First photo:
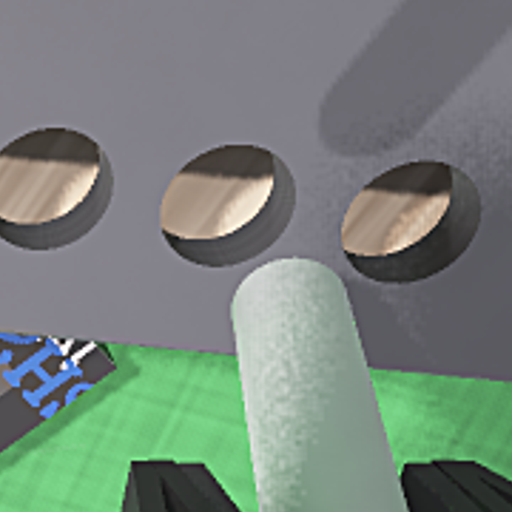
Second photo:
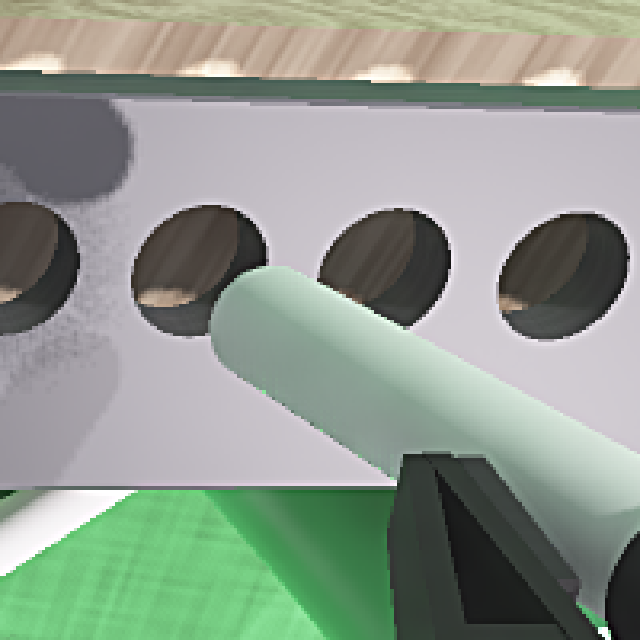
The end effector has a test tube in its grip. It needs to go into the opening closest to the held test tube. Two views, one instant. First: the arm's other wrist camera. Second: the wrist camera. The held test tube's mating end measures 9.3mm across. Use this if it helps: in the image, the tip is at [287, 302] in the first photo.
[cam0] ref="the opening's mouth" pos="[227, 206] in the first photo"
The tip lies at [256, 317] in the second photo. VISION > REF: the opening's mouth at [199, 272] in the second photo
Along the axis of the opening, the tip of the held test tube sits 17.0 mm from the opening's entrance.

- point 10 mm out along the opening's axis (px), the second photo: [239, 314]
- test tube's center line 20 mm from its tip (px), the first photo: [310, 410]
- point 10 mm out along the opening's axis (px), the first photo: [255, 245]
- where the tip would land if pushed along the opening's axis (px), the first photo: [237, 232]

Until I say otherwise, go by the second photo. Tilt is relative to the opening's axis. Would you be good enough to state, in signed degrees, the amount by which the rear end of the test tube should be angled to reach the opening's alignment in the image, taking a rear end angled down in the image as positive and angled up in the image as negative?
+2°

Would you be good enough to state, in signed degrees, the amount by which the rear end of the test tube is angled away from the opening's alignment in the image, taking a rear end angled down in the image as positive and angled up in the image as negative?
-2°
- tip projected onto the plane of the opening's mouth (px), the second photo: [186, 245]

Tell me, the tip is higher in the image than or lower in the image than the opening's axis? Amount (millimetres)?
3 mm higher

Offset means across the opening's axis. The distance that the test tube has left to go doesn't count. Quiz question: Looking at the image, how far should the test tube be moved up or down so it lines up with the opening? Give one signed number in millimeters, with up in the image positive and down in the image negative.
-3 mm
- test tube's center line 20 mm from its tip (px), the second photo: [409, 409]
